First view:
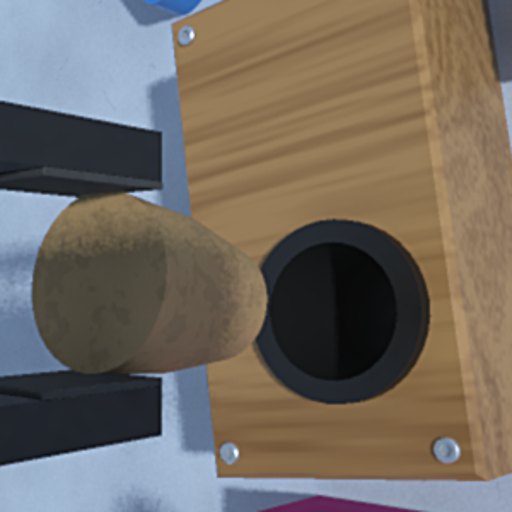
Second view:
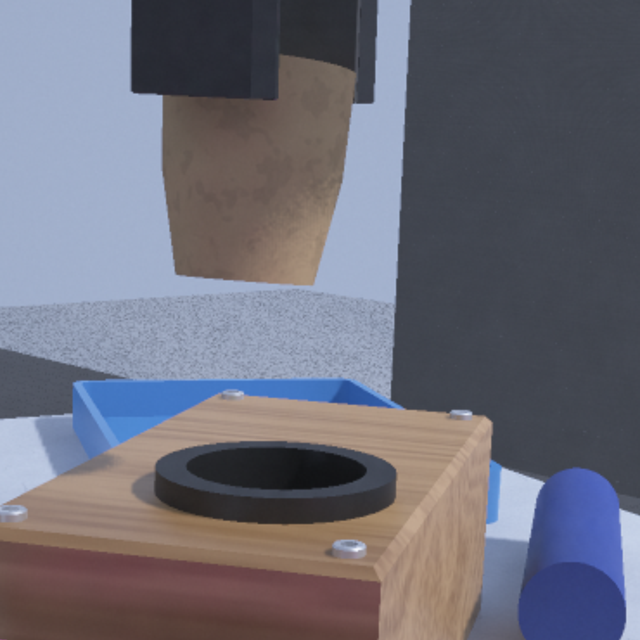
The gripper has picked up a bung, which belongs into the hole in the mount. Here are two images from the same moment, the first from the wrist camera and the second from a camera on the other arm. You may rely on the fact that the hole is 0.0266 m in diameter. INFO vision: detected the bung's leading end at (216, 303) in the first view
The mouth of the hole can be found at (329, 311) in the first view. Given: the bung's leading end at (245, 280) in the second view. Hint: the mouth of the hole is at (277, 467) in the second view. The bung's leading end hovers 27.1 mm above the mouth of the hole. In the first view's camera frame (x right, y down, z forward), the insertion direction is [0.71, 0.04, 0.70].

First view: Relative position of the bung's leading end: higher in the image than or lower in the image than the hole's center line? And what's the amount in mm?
Higher, 0.9 mm

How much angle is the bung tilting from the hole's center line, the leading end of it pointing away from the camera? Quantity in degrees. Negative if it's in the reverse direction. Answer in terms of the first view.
0

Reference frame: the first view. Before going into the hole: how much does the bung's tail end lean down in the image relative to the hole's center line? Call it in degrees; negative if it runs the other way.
-5

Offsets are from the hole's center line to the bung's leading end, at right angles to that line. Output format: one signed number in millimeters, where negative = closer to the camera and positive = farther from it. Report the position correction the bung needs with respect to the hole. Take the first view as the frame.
-6.7

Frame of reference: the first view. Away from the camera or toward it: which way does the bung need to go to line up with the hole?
toward

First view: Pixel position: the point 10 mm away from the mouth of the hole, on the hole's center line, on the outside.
(302, 310)

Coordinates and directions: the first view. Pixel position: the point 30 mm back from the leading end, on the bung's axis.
(99, 281)

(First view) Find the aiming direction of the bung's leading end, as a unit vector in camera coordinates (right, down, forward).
[0.71, 0.13, 0.69]

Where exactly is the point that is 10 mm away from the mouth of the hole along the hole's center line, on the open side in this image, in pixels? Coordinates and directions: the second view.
(279, 400)

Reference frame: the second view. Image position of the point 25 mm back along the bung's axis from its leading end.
(257, 109)

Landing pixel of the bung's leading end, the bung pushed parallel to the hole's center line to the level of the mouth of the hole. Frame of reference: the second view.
(238, 460)

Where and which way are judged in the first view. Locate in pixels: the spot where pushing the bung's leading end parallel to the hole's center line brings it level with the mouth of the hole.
(298, 305)

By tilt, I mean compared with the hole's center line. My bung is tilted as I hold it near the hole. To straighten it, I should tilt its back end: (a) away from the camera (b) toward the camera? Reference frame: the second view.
b
